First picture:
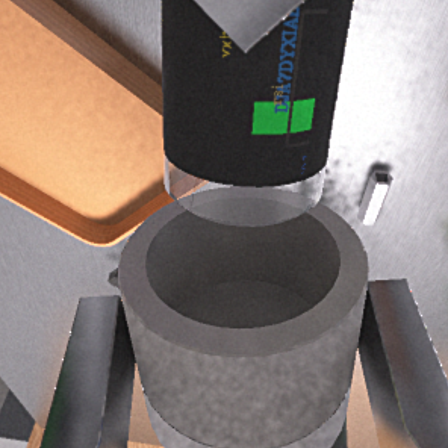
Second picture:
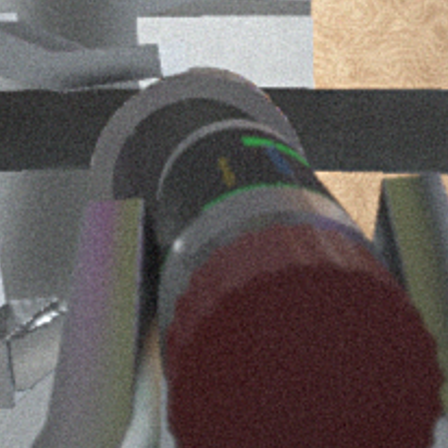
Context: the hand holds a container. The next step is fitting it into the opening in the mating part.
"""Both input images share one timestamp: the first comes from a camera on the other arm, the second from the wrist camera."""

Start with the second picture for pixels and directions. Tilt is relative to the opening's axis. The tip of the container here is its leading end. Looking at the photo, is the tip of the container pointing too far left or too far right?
It's pointing too far left.

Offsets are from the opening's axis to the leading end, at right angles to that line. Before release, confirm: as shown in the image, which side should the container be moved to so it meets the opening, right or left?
Left

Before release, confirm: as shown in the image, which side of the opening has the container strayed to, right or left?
Right

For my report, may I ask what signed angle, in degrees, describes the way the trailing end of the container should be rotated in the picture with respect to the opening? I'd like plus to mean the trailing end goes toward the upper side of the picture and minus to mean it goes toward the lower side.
+5°
